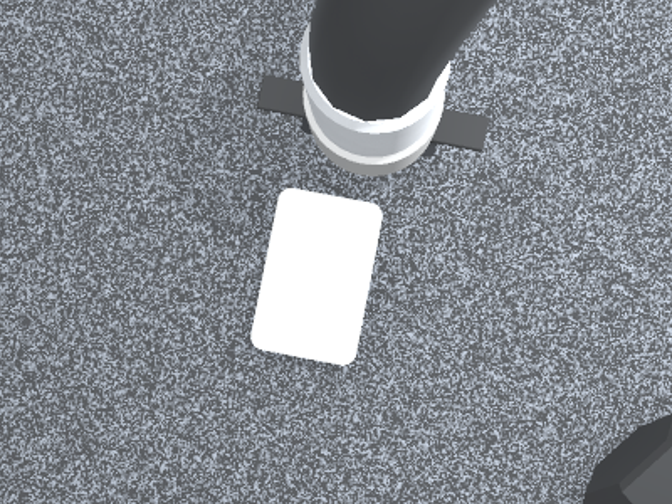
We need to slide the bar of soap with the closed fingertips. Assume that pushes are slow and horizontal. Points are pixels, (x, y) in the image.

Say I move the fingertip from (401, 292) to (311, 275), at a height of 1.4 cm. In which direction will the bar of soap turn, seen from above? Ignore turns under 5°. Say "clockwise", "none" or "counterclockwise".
none
